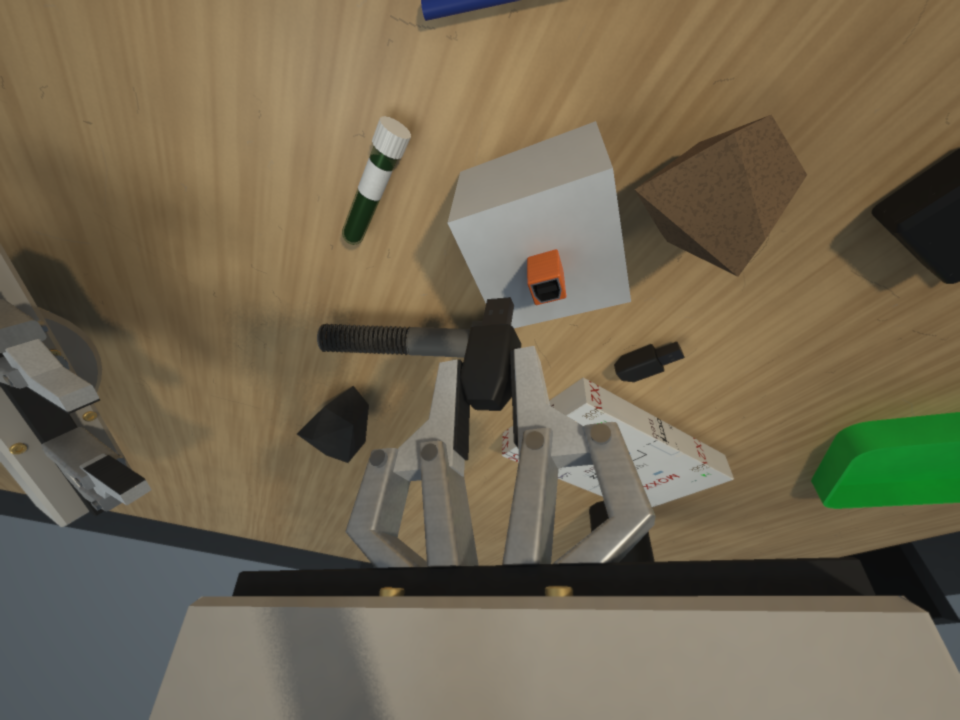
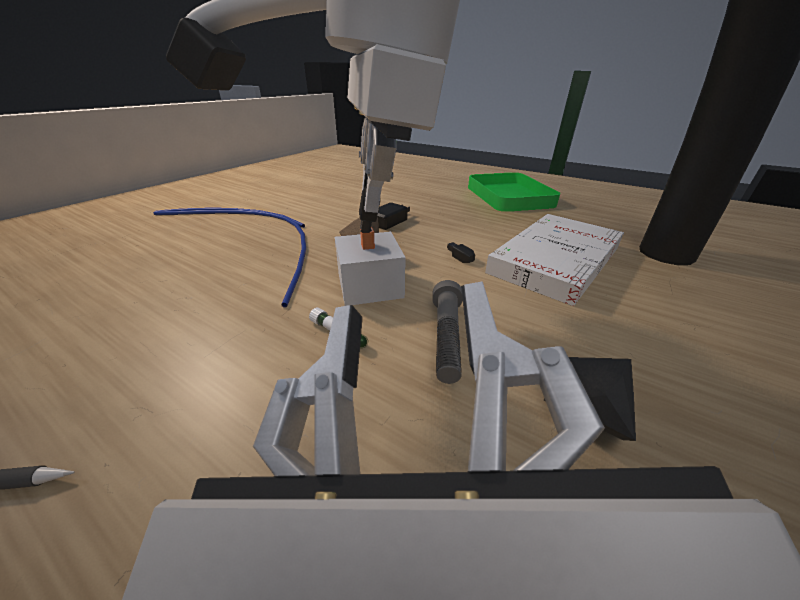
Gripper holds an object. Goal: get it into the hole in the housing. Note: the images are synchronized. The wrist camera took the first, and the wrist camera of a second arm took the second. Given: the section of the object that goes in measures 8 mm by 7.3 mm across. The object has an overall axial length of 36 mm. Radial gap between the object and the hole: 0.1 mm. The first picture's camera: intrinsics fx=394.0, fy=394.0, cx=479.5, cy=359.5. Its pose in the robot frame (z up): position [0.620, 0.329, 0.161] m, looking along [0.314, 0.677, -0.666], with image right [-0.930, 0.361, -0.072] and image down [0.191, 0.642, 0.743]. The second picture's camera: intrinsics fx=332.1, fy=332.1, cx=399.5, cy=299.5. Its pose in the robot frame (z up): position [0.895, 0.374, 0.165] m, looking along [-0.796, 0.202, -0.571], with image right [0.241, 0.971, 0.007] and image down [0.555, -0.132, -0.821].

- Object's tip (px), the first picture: [502, 304]
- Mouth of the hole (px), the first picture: [547, 291]
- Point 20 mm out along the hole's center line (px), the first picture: [549, 333]
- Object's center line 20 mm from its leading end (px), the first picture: [492, 357]
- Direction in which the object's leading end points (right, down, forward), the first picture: [0.17, -0.87, 0.46]
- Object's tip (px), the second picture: [364, 230]
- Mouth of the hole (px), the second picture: [367, 230]
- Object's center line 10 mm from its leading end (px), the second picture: [366, 219]
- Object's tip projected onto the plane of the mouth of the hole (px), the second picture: [365, 237]
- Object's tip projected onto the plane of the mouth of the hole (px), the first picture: [502, 293]

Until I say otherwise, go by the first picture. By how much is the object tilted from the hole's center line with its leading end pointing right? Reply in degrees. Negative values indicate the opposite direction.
6.9

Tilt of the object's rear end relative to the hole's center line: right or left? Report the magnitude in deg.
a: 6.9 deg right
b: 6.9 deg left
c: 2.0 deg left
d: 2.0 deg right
b

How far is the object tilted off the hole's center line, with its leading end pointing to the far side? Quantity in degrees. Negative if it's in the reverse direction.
-13.1

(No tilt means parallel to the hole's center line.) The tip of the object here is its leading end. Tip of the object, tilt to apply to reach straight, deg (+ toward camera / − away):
-13.1°

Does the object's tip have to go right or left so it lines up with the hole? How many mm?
14.8 mm right

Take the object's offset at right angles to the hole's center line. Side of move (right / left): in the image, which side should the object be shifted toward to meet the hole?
Right

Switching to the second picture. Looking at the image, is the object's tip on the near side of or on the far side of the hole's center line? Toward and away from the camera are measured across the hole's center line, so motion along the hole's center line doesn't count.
Near side
